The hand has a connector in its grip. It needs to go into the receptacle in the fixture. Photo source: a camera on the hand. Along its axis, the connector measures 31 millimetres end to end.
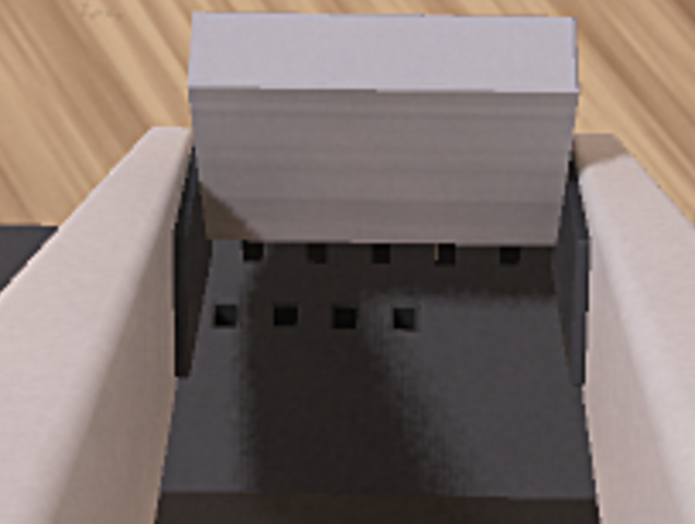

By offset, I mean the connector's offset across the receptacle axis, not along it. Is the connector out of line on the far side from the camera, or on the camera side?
On the camera side, 1.4 mm.
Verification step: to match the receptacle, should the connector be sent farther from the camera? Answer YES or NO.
YES
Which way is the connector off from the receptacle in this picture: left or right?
right
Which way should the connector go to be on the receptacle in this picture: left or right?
left
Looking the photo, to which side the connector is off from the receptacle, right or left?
Right
